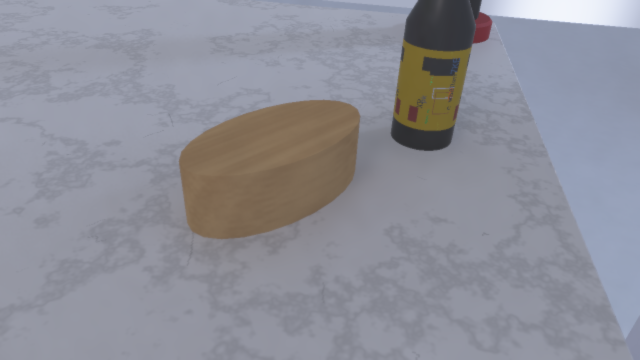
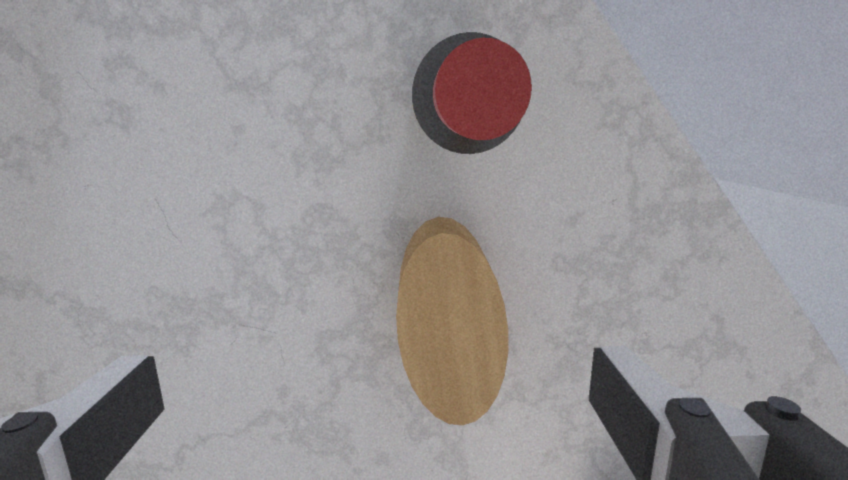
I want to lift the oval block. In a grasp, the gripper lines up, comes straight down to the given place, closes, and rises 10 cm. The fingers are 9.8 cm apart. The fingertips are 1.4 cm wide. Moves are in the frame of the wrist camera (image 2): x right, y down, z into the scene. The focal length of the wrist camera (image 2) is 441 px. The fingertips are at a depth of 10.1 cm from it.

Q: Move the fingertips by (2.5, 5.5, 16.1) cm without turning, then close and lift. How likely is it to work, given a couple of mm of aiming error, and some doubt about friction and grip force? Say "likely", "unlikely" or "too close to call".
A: too close to call

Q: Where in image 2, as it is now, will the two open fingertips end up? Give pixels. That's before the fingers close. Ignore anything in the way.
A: (365, 387) and (529, 384)

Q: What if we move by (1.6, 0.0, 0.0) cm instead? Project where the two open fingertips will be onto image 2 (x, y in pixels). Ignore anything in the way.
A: (230, 382) and (659, 373)
